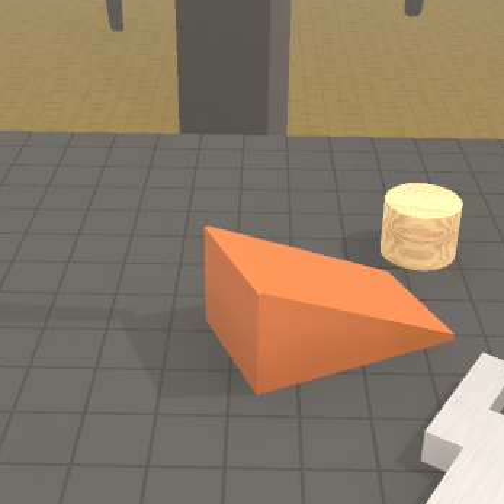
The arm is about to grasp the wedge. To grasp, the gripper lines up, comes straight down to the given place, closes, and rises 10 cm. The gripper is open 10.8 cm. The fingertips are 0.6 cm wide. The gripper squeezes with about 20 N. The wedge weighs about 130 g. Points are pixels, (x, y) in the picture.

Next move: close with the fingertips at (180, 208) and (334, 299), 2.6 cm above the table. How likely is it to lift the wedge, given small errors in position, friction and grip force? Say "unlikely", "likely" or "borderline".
unlikely
